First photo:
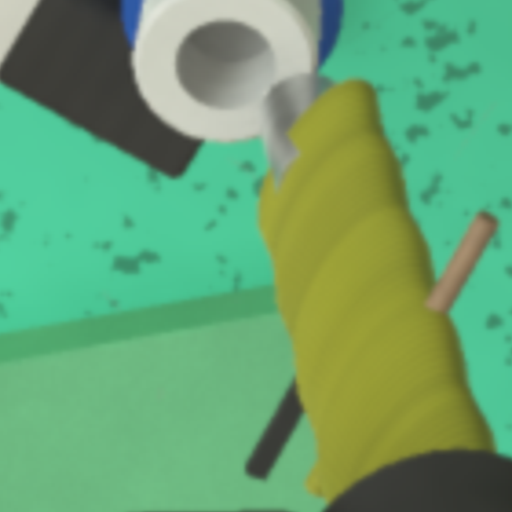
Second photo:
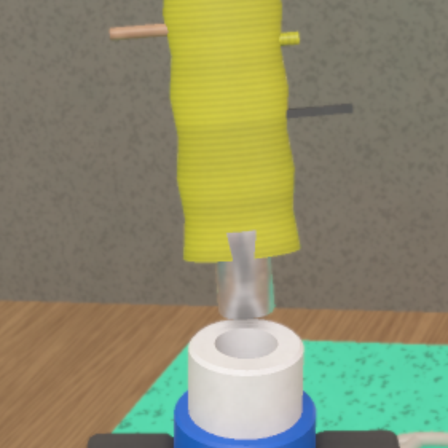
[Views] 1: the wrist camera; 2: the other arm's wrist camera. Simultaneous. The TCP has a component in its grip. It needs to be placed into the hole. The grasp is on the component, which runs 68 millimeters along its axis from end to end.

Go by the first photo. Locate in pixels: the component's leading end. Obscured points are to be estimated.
(303, 112)
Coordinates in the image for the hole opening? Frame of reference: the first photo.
(225, 64)
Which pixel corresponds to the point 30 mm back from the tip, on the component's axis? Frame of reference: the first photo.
(382, 387)
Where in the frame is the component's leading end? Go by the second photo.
(246, 310)
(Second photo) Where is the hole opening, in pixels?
(246, 343)
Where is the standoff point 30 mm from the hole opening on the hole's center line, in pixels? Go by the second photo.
(250, 60)
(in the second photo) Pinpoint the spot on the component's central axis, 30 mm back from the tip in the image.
(224, 34)
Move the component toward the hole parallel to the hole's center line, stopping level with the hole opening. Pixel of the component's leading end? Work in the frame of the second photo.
(246, 316)
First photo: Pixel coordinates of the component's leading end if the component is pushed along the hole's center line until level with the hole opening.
(304, 107)
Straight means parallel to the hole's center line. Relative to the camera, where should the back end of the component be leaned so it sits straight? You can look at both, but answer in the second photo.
Toward the camera
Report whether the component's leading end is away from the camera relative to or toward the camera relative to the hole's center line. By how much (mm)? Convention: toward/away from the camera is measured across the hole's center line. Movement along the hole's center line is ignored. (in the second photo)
Away, 5.9 mm
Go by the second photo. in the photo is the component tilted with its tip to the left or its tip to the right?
right
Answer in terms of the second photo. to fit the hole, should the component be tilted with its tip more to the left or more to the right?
left
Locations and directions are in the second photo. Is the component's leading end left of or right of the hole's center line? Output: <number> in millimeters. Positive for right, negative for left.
0.0
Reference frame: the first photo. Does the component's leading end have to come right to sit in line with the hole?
No
